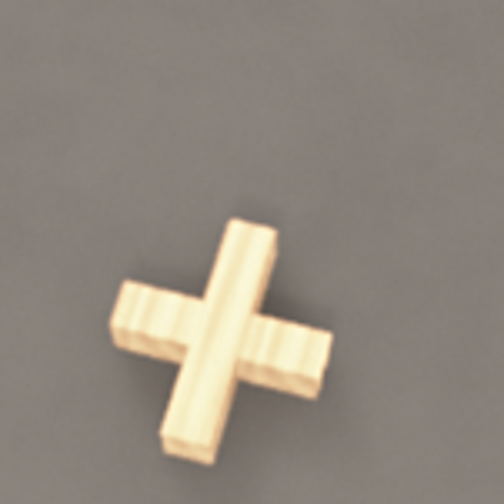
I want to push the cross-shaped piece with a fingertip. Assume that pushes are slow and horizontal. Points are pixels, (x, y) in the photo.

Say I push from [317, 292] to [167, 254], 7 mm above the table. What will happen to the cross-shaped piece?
It slides, and turns counterclockwise by about 50° (seen from above).
